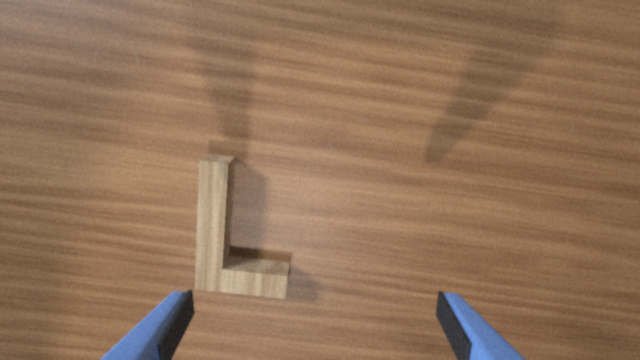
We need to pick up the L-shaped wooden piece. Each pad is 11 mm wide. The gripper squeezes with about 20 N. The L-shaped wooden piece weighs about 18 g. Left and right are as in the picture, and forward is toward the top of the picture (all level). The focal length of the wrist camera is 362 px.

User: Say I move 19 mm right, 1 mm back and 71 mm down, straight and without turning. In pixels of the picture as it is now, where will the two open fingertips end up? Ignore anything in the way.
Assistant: (266, 229) and (430, 230)

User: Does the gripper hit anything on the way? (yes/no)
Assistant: no

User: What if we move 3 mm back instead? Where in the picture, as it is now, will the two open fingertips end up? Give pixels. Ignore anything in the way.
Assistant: (194, 307) and (435, 308)

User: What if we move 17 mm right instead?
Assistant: (236, 301) and (478, 302)
